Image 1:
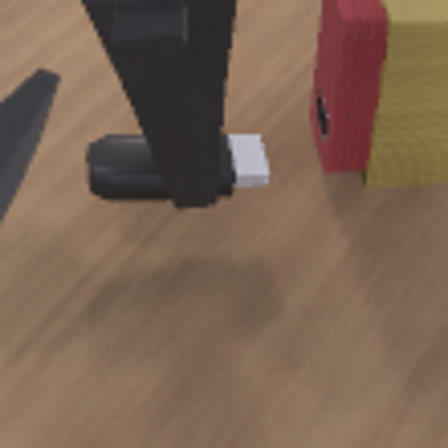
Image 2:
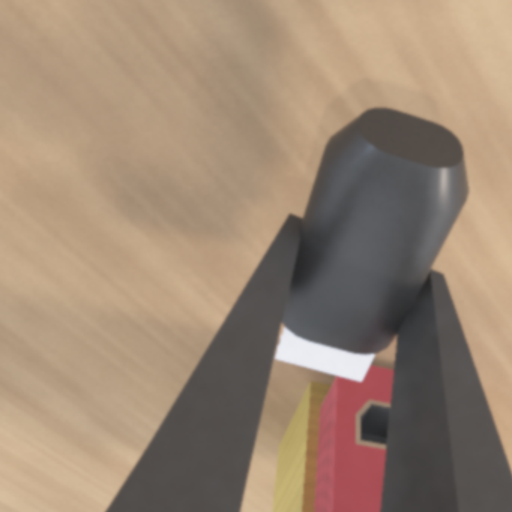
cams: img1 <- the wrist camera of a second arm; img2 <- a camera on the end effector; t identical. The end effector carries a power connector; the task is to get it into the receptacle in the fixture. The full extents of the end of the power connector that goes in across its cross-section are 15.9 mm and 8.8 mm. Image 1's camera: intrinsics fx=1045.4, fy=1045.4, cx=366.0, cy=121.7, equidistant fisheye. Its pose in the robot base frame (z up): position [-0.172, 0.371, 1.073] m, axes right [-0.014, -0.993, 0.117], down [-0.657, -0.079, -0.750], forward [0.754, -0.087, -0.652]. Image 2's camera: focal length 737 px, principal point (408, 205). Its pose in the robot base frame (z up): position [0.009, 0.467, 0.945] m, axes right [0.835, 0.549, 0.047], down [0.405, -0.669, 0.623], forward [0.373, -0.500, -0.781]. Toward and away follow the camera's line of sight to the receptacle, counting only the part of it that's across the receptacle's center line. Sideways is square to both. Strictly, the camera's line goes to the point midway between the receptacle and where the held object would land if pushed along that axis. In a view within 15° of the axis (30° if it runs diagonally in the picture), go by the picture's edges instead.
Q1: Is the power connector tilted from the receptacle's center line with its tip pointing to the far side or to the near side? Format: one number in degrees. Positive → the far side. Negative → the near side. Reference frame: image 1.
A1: 7
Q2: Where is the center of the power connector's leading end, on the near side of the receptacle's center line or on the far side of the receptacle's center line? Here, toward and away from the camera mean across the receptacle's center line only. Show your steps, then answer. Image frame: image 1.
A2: Image 1: tip at (262, 163), receptacle at (322, 117)
Image 2: tip at (322, 350), receptacle at (397, 427)
Let g be the gap along the axis, d the offset away from image 1's camera, and s the offset downward in image 1
s ≈ 13.2 mm
In image 1 it looks 18.7 mm out along the axis: 0.98 g + 0.2 d = 18.7
In image 2 it looks 3.7 mm out along the axis: 0.65 g + 0.72 d + 0.24 s = 3.7
Solving: g = 23.2 mm, d = -20.2 mm
Final answer: near side
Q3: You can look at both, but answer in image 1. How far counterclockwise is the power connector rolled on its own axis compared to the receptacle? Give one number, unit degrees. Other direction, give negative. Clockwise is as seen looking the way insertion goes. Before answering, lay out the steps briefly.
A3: Across its tip, its midline runs from (257, 143) to (267, 183)
Matched to the receptacle, that would run from (257, 145) to (268, 181)
So it's rolled about 6° clockwise
Final answer: -6
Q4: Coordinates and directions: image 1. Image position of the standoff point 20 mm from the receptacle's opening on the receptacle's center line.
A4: (261, 120)
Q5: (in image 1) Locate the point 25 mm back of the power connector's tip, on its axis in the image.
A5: (180, 166)
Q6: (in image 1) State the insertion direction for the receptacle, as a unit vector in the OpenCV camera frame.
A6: [0.97, -0.05, 0.24]
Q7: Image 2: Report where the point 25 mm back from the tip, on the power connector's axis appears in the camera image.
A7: (358, 264)
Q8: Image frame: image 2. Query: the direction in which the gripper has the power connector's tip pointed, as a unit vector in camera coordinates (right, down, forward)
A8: [-0.31, 0.68, 0.66]
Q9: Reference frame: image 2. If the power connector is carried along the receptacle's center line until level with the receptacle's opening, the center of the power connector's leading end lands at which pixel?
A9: (287, 422)
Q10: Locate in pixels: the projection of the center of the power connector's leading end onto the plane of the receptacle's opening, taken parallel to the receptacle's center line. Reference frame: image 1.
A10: (337, 158)
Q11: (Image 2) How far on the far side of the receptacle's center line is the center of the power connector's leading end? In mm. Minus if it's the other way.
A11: -13.0
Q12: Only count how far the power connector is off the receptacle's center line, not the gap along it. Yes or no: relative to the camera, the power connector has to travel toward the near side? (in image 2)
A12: No
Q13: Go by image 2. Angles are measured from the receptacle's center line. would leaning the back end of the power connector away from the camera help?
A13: yes
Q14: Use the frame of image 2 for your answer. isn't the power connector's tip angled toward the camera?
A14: no
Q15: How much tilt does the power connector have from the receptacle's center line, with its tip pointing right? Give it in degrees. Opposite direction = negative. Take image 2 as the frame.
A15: 1
